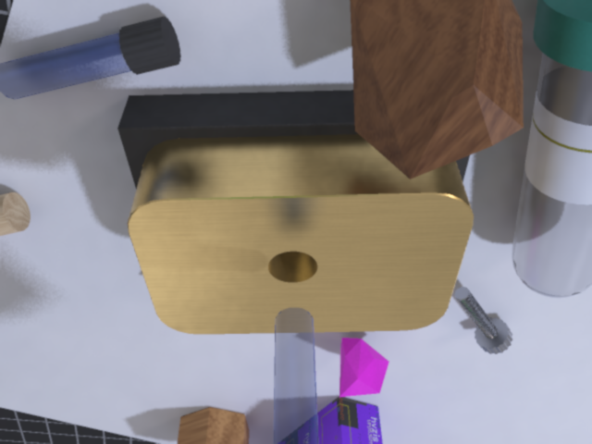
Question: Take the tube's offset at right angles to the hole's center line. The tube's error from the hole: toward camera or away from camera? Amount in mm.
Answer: Toward camera, 0.8 mm.
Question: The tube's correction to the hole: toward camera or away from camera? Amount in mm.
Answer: Away from camera, 0.8 mm.
